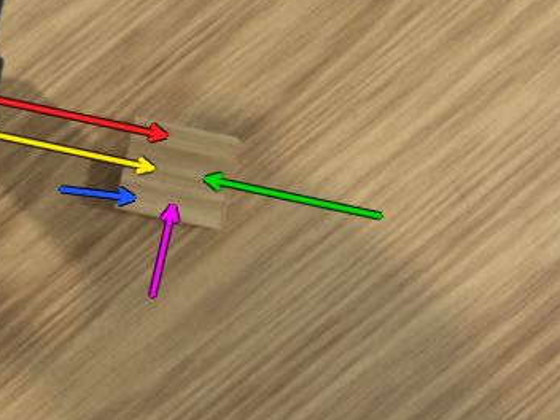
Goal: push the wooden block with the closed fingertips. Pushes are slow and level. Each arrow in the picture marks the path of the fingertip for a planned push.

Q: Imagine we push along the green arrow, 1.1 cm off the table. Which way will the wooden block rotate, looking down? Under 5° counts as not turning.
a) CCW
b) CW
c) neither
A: c
